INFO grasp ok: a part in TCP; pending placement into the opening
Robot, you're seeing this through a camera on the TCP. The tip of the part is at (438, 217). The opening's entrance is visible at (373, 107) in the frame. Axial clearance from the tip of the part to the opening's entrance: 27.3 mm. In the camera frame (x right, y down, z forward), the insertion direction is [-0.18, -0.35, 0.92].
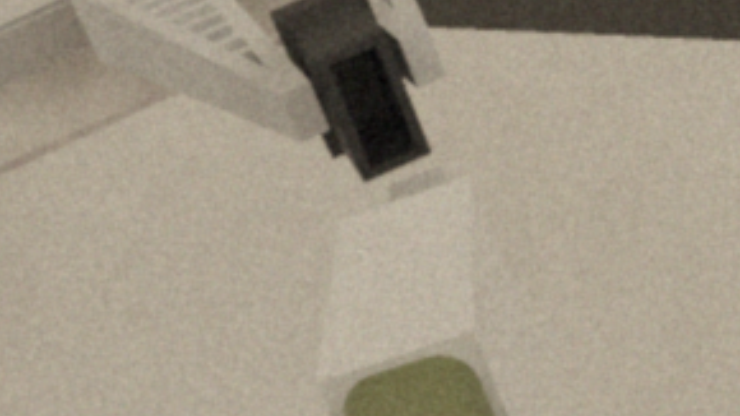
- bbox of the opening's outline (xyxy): [328, 45, 417, 168]
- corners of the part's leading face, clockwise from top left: (404, 183), (440, 171), (471, 250), (436, 262)
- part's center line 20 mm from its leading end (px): (436, 294)
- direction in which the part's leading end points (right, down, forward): [0.04, -0.42, 0.90]
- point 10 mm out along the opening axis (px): (389, 129)
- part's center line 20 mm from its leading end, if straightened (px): (483, 279)
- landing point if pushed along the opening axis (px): (389, 149)
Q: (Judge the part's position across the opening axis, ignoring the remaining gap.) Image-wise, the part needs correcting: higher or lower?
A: Higher
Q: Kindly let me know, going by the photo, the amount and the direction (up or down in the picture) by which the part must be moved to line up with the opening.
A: Up, 5 mm
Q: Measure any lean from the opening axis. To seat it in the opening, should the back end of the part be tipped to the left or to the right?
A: right
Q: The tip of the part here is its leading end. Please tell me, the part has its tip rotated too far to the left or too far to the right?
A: Too far to the right.
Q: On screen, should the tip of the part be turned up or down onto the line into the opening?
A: down
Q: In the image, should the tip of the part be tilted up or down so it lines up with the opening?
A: down
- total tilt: 14°
